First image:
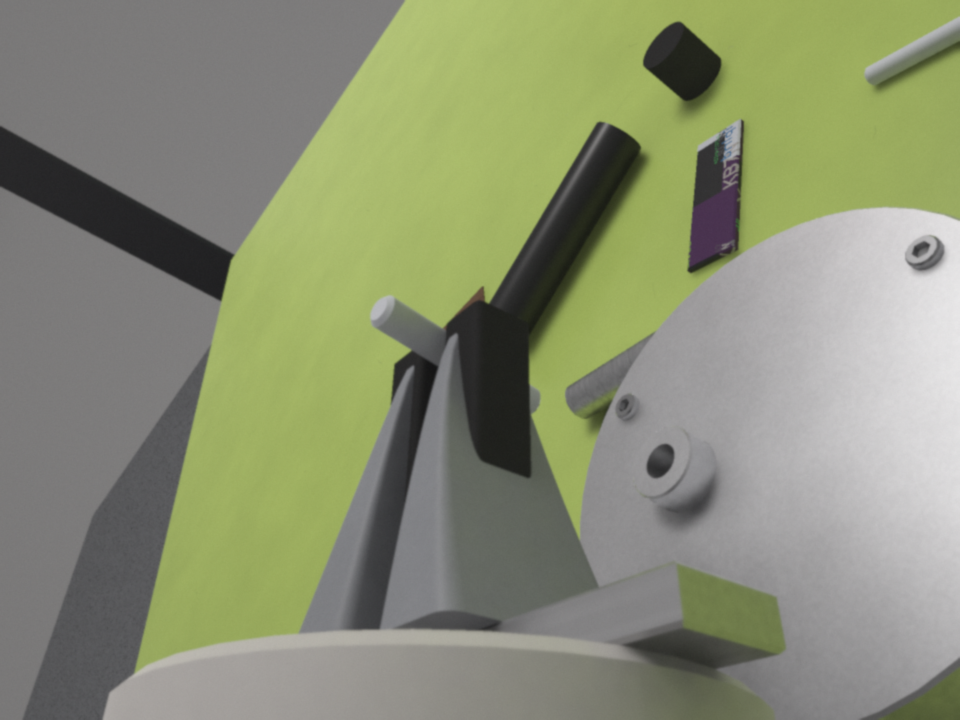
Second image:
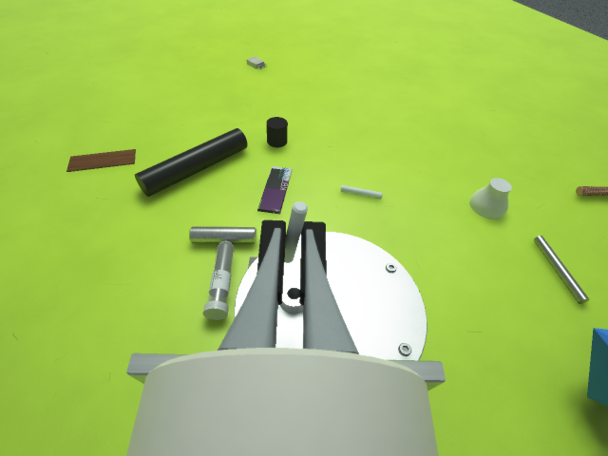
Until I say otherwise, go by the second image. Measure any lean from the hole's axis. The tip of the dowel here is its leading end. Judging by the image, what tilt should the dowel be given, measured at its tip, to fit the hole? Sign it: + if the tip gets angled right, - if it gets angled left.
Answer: 8°
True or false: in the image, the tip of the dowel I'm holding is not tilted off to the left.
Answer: False
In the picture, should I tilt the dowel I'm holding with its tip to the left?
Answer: No
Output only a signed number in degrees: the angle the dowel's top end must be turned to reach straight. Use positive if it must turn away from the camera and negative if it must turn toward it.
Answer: 4
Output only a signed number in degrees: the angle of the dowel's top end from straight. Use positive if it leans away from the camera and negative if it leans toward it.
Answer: -4
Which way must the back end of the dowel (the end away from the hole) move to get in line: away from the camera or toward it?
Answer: Away from the camera
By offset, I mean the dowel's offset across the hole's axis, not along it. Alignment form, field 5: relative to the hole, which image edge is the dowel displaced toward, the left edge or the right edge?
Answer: Left edge
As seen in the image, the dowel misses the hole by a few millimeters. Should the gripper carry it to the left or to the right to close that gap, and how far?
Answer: To the right, 3.6 mm
